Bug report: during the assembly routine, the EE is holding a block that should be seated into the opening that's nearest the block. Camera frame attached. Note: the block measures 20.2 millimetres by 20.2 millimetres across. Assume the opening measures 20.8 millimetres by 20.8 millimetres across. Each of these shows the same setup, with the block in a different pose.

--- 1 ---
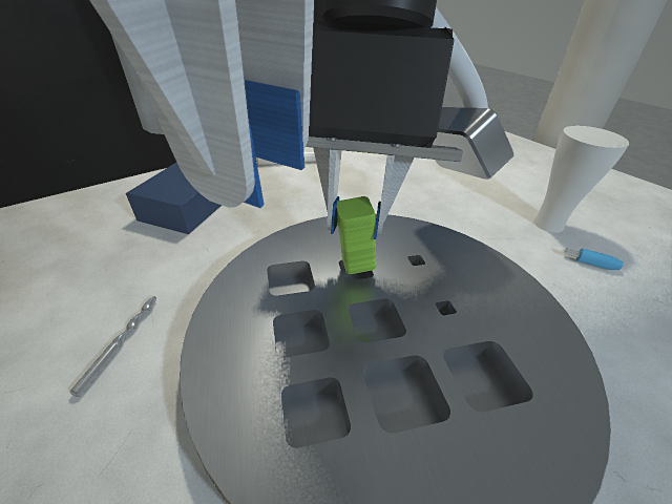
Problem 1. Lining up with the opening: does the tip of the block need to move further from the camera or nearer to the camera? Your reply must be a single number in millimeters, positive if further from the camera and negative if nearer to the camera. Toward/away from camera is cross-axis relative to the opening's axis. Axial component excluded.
2.0

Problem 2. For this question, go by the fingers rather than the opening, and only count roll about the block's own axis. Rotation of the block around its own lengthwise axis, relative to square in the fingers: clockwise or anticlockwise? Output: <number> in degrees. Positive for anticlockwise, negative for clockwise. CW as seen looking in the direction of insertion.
18.6

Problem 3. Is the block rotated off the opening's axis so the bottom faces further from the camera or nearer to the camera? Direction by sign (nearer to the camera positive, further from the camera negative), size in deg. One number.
-2.7

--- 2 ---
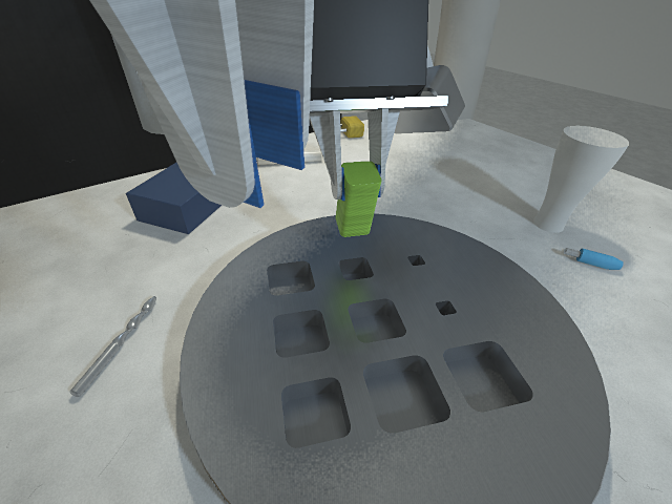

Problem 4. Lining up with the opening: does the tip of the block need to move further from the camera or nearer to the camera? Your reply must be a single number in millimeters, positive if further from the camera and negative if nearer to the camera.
-14.6

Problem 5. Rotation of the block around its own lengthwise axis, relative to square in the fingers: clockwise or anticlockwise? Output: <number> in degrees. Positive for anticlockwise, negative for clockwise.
0.0

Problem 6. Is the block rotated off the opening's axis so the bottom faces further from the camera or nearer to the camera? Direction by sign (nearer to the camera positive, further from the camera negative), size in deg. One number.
-10.9

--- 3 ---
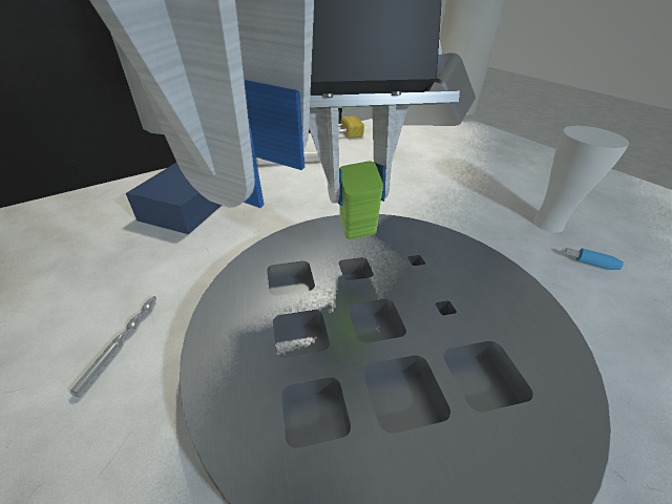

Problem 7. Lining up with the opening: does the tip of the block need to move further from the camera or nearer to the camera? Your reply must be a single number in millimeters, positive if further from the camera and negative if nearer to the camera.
-4.6

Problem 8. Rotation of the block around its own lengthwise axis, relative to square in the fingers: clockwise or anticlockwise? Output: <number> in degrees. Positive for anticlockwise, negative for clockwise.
1.4

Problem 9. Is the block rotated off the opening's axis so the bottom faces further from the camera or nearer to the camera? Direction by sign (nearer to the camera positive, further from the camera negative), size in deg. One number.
-21.1

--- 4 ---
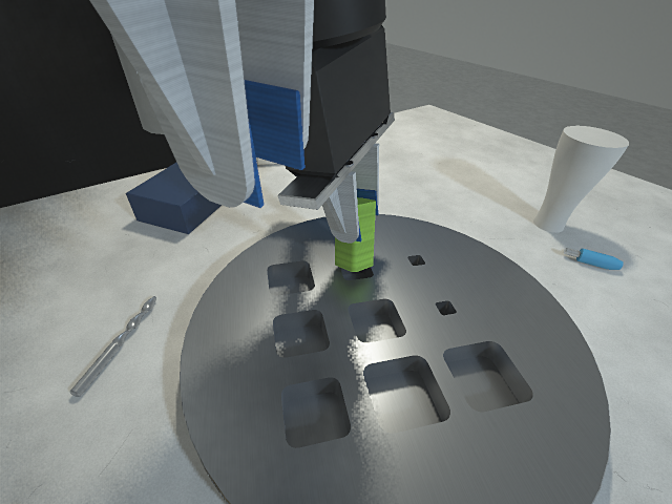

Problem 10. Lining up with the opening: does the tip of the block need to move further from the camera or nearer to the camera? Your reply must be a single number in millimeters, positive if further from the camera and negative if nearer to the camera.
1.5

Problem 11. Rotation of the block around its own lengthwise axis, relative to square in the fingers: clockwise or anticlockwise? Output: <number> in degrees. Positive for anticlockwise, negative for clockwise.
-18.6

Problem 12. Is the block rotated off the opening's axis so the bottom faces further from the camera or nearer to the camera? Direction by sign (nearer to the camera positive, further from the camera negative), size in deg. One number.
20.2

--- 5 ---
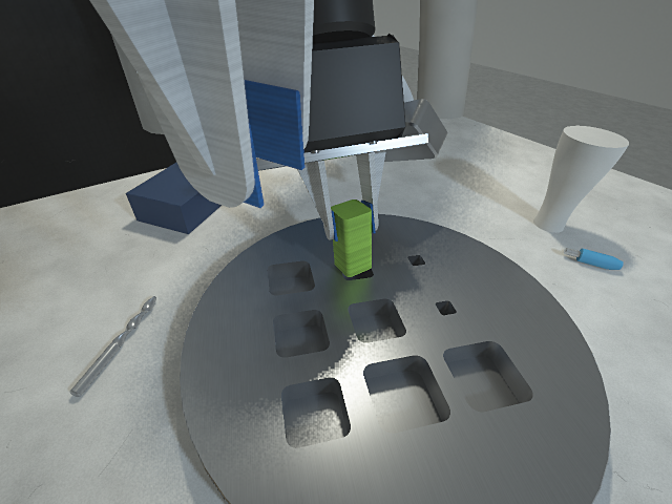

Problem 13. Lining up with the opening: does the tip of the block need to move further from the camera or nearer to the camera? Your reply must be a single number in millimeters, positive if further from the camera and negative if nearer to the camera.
-1.0

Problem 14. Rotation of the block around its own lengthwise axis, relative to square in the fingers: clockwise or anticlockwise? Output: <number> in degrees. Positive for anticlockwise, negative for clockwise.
14.1

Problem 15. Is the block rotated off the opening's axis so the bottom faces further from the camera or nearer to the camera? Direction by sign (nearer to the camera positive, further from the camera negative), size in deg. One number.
3.8

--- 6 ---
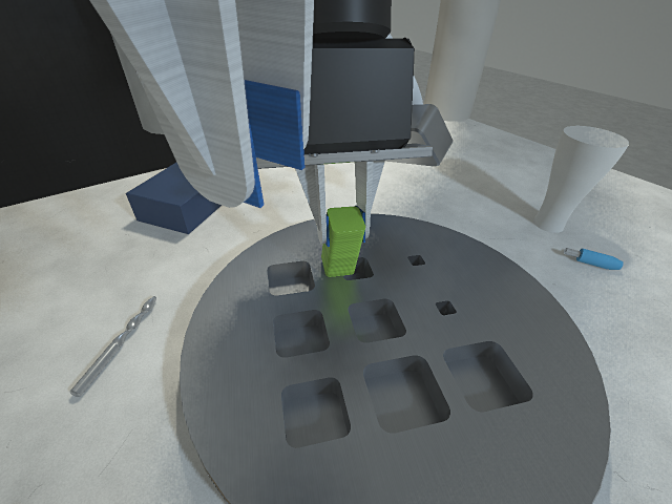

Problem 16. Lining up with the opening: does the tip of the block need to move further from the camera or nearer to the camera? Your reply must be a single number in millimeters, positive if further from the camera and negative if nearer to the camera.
-0.7

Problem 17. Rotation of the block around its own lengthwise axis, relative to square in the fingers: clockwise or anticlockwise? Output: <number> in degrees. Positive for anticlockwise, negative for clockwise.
-0.2

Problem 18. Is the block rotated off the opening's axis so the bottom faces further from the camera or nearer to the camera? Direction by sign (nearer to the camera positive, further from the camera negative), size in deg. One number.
-9.8

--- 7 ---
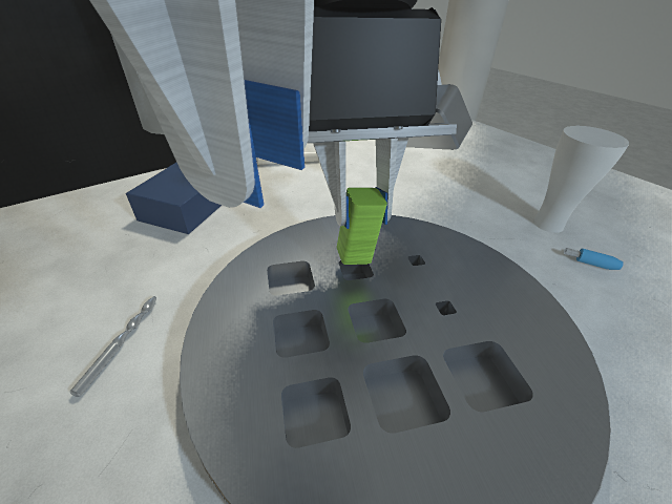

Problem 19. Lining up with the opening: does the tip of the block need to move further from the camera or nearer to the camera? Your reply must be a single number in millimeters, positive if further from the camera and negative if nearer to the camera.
1.9

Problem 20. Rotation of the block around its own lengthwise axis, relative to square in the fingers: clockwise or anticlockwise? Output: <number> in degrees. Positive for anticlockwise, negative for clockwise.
0.0

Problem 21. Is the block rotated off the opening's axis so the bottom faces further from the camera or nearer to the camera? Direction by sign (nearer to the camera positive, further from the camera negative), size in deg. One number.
2.0

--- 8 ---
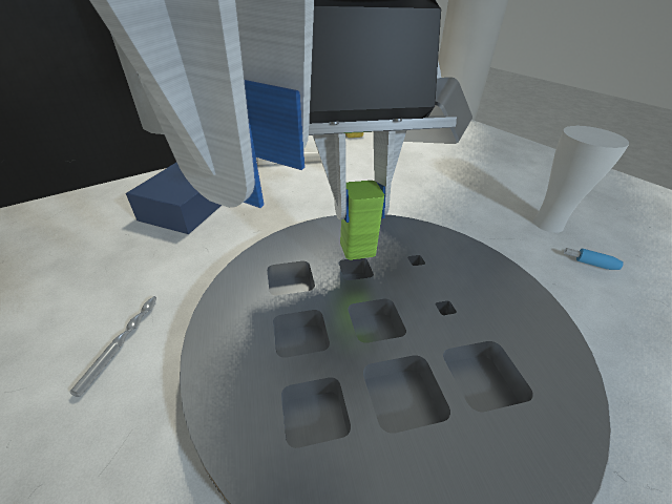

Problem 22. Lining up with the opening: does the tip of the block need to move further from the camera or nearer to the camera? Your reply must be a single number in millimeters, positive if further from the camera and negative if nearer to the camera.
0.0

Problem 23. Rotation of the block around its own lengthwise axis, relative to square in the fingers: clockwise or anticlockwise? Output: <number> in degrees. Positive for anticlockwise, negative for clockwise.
0.0

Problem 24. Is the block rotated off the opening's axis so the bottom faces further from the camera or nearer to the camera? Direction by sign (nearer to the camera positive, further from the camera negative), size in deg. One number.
0.0
